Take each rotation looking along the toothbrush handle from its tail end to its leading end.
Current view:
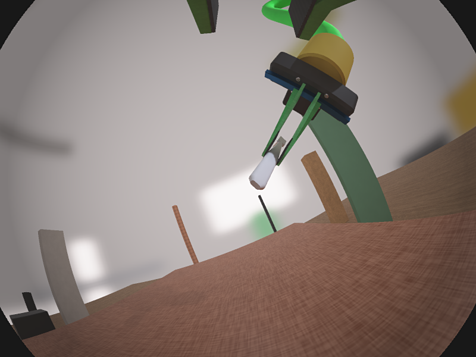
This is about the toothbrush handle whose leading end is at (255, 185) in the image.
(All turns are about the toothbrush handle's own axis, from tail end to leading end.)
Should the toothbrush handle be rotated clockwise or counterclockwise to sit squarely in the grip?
clockwise
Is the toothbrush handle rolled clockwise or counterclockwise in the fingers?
counterclockwise
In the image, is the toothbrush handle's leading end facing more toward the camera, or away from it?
toward
